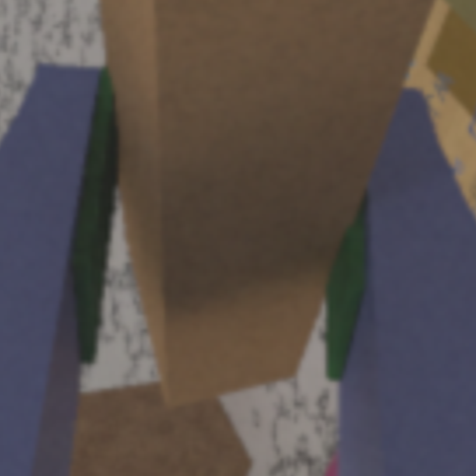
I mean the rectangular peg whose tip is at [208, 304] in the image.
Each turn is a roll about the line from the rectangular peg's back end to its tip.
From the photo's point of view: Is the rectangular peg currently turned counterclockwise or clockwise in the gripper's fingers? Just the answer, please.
counterclockwise
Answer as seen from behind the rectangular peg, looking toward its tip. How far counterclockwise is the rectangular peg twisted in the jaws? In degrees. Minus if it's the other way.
18
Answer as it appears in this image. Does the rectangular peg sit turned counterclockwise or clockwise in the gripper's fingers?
counterclockwise
